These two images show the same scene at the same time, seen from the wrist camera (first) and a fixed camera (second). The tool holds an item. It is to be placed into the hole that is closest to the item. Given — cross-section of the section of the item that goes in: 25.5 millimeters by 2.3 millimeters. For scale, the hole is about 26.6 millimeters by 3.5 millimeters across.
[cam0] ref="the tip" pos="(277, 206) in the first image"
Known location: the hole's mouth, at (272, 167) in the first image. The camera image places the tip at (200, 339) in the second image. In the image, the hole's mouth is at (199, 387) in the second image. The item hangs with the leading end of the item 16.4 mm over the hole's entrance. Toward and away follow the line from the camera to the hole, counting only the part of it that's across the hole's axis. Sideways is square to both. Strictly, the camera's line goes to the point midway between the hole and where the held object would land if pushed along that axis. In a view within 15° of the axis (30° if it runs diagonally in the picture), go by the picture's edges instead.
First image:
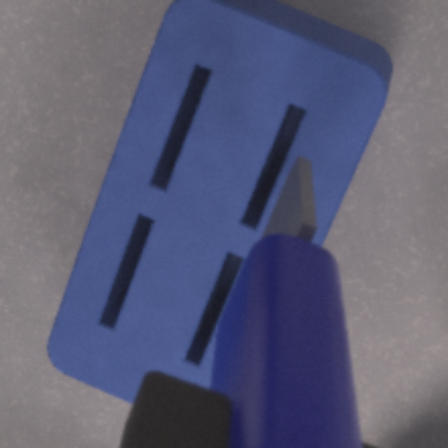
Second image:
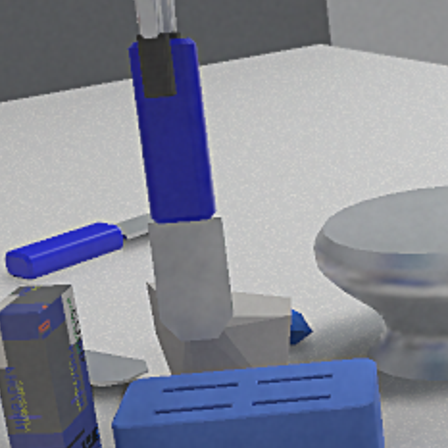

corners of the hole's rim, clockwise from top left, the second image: (162, 388), (237, 382), (236, 385), (161, 392)
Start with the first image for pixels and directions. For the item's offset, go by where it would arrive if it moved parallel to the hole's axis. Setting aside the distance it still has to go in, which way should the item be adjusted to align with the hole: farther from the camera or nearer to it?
Nearer
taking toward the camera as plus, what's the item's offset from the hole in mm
-1.5 mm
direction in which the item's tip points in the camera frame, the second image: [0.07, 0.97, 0.23]
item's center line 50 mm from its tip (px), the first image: (277, 320)
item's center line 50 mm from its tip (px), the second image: (182, 199)
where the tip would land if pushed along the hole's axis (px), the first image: (288, 184)
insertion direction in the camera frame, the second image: [0.06, 0.93, 0.36]
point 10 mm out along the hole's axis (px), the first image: (265, 180)
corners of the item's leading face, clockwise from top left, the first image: (287, 175), (293, 177), (267, 237), (262, 235)
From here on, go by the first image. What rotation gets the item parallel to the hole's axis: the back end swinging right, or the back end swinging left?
left
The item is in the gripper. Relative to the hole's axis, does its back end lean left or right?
right
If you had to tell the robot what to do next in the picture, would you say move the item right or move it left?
I'd say move it left.
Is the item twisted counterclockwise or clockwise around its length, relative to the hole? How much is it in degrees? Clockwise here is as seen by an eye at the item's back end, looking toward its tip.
0°
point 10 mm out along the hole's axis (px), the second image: (195, 361)
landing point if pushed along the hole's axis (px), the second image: (206, 382)
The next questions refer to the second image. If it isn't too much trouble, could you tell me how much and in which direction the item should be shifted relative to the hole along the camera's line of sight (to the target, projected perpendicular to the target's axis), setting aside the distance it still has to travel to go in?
3.9 mm toward the camera
